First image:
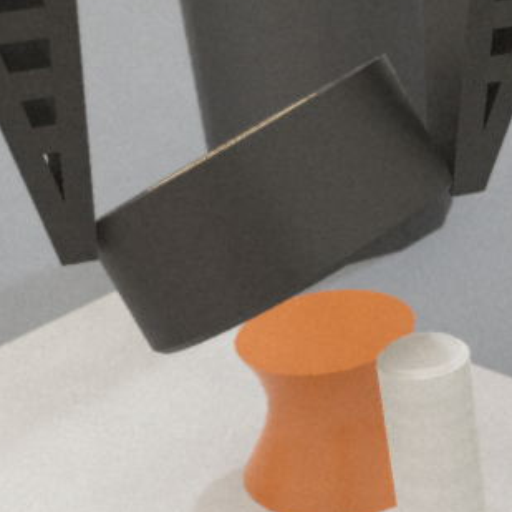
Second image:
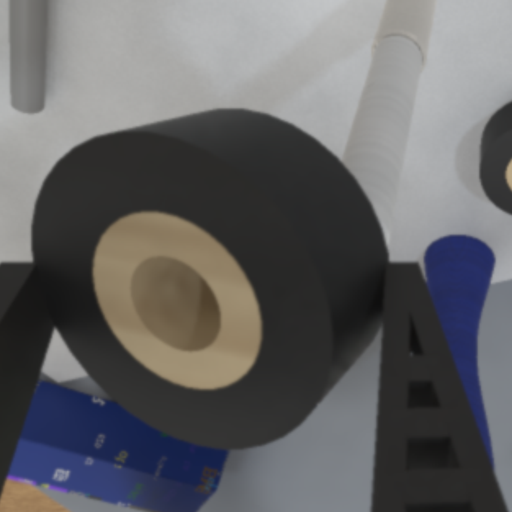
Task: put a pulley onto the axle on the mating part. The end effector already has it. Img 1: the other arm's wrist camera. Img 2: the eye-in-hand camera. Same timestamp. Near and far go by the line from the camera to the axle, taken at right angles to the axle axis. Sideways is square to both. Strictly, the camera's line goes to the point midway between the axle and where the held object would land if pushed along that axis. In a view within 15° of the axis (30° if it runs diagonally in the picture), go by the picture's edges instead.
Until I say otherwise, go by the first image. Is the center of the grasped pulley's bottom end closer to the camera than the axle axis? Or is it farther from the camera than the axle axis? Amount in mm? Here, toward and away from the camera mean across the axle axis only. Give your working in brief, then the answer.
The first image: leading end at [304, 269], axle at [421, 350]
The second image: leading end at [260, 252], axle at [354, 238]
Let g be the gap along the axis, d the offset away from the first image's camera, and s the offset to the right in the first image
s ≈ -10.5 mm
In the first image it looks 9.6 mm out along the axis: 0.89 g + 0.46 d + 0.02 s = 9.6
In the second image it looks 4.3 mm out along the axis: 0.71 g - 0.7 d + 0.02 s = 4.3
Solving: g = 9.4 mm, d = 3.1 mm
Answer: Farther, 3.1 mm

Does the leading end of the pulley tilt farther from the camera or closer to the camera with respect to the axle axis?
Closer

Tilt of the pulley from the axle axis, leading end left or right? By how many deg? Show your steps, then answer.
Leading end at [304, 269]
10 mm back along its center line: [255, 182]
If it were straight, that would be at [289, 176]
The difference has a component of 36.2 px left
At about 10.12 px/mm, that's 36.2 / 10.12 = 3.6 mm
Its tail end leans asin(3.6 / 10) = 21° that way, so its leading end points right
Answer: Right, 21°
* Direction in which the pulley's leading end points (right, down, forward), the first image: [0.49, 0.85, 0.17]
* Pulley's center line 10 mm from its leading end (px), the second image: [205, 286]
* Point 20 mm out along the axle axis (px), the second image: [325, 358]
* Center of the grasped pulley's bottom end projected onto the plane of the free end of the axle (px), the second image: [280, 202]
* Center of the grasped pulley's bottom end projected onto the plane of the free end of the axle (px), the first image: [318, 351]

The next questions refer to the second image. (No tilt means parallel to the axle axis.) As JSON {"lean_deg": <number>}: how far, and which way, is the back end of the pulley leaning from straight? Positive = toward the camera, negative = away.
{"lean_deg": 16}

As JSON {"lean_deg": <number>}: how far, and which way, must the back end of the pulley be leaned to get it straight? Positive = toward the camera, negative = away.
{"lean_deg": -16}

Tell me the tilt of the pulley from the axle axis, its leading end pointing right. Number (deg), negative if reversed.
22

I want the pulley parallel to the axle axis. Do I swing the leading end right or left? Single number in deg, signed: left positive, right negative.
22
